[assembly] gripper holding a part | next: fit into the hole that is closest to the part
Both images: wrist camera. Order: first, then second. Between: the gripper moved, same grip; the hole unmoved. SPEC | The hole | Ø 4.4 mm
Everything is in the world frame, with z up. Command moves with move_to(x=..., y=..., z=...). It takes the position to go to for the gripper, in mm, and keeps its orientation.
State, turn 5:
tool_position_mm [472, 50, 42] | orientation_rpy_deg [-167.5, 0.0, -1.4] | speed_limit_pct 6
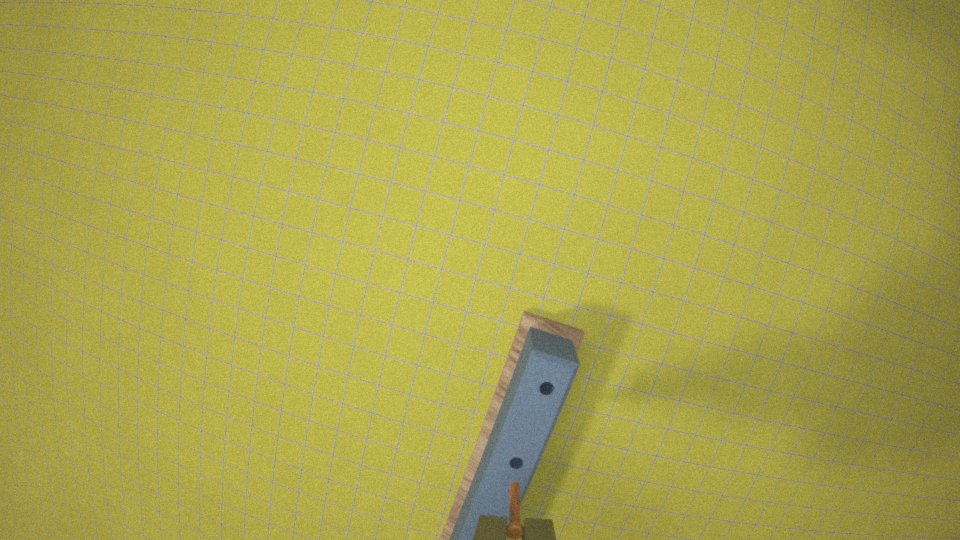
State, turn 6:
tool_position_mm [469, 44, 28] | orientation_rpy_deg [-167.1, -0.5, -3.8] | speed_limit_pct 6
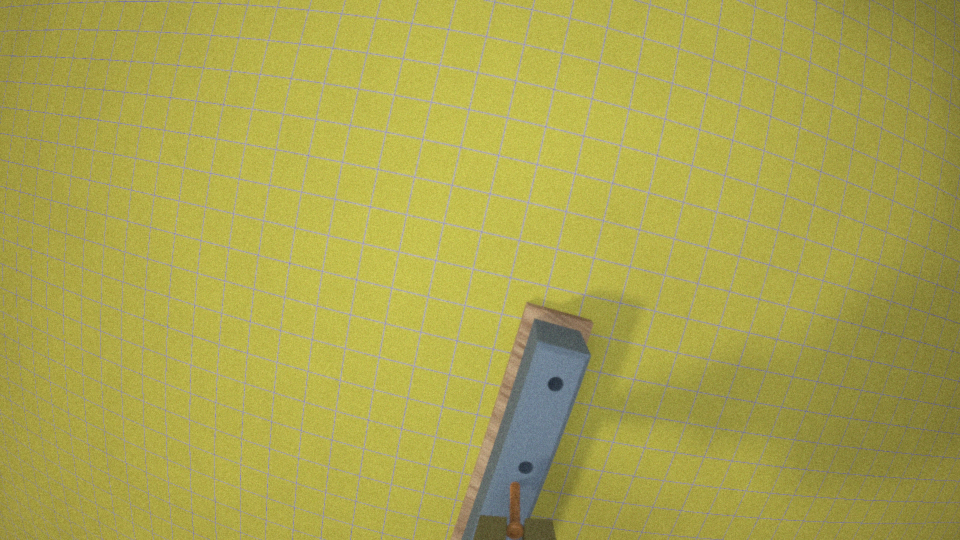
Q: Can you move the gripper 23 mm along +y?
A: move_to(x=469, y=67, z=28)
